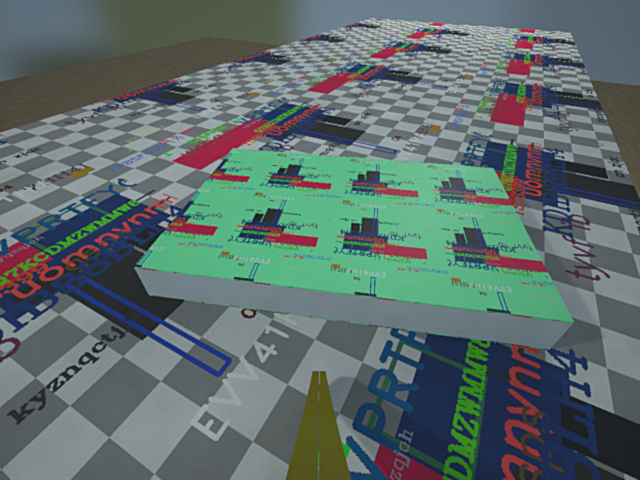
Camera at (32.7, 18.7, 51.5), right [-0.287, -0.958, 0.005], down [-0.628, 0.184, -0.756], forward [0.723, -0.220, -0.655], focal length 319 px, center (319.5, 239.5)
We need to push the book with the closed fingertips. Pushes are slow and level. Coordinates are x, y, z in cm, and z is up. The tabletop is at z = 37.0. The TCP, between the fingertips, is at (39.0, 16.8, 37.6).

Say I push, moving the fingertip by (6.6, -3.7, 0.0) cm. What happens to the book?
It slides along with almost no turn.

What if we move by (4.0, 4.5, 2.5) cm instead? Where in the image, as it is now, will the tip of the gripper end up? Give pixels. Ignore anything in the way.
(199, 297)

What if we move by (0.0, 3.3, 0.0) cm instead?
(244, 402)

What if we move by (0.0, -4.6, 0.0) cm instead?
(411, 353)
